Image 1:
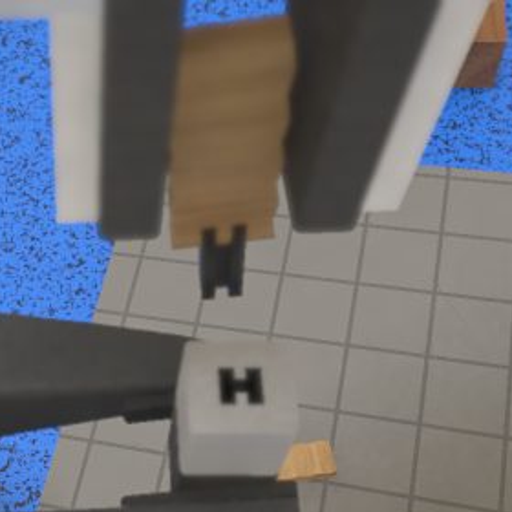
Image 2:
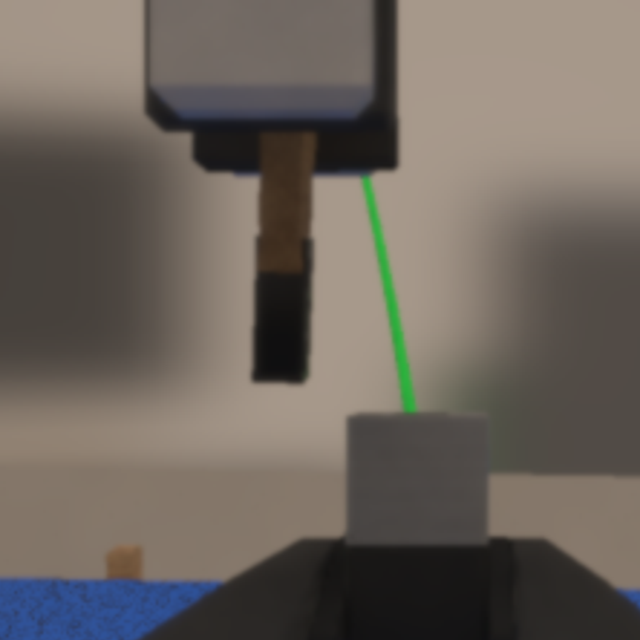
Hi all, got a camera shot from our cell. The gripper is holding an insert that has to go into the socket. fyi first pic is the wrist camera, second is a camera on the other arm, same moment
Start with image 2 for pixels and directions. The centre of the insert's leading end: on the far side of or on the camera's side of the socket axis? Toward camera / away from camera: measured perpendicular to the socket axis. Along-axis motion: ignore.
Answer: camera's side

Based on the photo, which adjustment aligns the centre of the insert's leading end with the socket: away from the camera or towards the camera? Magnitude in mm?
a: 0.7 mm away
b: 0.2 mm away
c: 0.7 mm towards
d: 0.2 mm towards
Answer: a

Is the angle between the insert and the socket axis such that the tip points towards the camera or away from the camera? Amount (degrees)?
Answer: 7 degrees away

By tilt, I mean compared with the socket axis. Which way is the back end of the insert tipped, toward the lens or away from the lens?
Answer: Toward the lens

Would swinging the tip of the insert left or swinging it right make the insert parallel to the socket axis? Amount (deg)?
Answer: 2 degrees right
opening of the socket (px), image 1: [240, 386]
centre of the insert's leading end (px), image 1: [219, 282]
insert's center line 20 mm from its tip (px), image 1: [223, 168]
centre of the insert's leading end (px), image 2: [281, 380]
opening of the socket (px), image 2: [419, 414]
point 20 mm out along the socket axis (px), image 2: [420, 199]
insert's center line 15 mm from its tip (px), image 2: [286, 214]
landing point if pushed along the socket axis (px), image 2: [280, 415]
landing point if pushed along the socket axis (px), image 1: [216, 298]

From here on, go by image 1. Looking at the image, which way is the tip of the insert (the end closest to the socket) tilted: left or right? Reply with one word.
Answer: right
